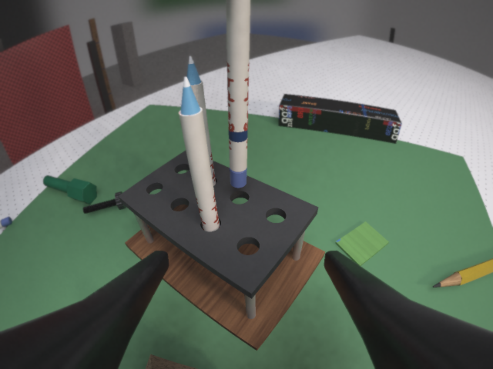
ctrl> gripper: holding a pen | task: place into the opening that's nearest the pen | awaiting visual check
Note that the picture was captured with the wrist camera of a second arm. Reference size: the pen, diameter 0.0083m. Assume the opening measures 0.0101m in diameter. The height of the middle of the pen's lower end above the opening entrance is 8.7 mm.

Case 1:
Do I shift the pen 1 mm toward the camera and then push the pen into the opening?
No. Swing the pen's top 3° left and 3° away from the camera, pivoting on its bottom. Then make that move, and push it straight in.
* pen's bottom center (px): (238, 183)
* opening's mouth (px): (239, 197)
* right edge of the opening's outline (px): (249, 196)
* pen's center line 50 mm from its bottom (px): (238, 91)
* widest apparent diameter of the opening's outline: 19 px
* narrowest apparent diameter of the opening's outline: 13 px
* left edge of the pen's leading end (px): (232, 183)
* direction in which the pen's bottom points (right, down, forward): [-0.02, 0.72, 0.69]
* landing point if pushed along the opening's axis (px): (239, 196)
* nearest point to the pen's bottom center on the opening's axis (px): (238, 184)
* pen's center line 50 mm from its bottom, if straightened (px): (231, 88)
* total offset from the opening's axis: 1 mm
